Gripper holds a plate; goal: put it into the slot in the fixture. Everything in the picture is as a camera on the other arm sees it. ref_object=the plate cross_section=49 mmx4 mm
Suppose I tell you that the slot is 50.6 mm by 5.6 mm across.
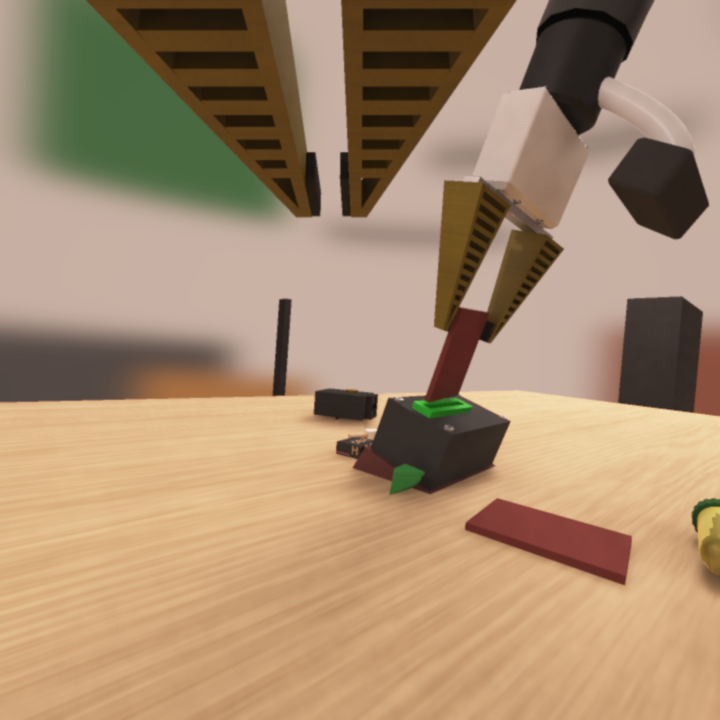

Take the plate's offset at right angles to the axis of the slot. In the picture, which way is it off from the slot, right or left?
left
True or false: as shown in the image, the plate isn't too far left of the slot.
False
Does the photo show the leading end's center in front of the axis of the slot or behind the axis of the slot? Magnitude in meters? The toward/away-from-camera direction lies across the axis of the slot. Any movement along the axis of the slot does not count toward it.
Hard to tell from this view: probably between 0.0020 m in front and 0.0100 m behind. I'd look again from closer, or from another side.
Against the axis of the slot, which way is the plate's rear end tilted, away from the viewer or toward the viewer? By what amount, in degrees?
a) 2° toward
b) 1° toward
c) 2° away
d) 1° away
a
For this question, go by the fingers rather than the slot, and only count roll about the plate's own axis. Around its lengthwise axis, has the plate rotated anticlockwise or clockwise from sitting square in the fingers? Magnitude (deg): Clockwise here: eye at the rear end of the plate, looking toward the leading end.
11° anticlockwise
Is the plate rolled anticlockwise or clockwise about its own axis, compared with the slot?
anticlockwise
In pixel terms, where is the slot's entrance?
x=445, y=404
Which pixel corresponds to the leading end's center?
x=442, y=397
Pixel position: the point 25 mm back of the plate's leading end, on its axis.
x=453, y=366
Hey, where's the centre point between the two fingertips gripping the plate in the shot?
x=464, y=335
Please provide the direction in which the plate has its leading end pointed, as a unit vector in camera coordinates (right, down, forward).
[-0.28, 0.93, 0.25]
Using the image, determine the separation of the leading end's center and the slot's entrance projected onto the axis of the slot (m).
0.0024
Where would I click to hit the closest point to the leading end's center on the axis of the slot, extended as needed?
x=446, y=401
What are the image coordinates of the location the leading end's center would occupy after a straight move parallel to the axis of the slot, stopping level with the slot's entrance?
x=441, y=400
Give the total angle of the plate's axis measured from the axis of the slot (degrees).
2
